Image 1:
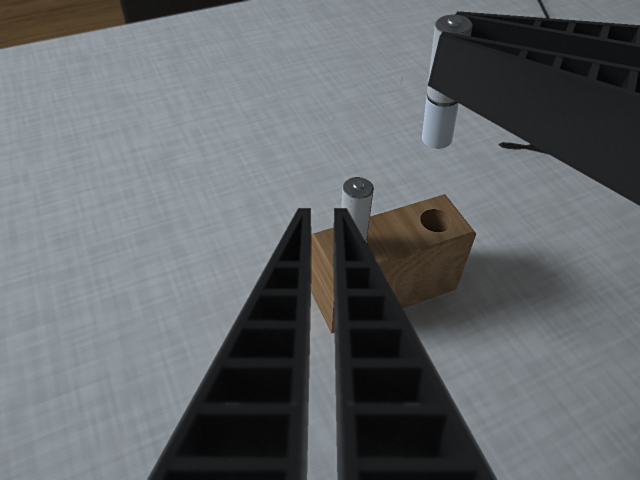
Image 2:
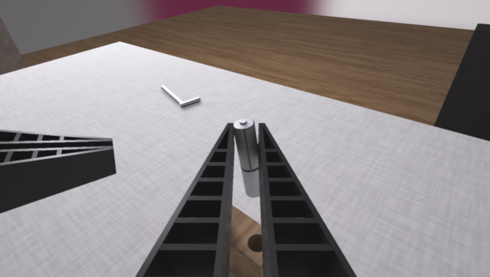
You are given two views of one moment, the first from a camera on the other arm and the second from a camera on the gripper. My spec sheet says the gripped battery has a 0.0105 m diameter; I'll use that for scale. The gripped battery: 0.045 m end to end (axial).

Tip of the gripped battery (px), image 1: [437, 139]
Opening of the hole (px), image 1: [435, 220]
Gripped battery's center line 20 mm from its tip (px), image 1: [443, 92]
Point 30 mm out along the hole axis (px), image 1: [451, 163]
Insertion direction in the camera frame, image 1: [-0.02, 0.65, 0.76]
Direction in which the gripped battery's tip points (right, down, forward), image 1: [0.06, 0.60, 0.80]
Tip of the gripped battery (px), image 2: [254, 191]
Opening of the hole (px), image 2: [257, 242]
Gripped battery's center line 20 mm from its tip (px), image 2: [250, 163]
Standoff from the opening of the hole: 39 mm
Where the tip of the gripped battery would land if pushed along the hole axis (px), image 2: [256, 233]
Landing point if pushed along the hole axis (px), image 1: [419, 215]
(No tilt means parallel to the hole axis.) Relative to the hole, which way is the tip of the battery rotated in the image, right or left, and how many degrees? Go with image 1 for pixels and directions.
Right, 3 degrees
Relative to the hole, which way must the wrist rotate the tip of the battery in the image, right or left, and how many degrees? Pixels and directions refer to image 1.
Left, 3 degrees
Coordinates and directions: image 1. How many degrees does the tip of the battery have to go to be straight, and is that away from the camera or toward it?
5°, toward the camera
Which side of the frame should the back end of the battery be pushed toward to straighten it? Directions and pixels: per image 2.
Right
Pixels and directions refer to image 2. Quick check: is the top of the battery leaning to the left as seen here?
Yes.
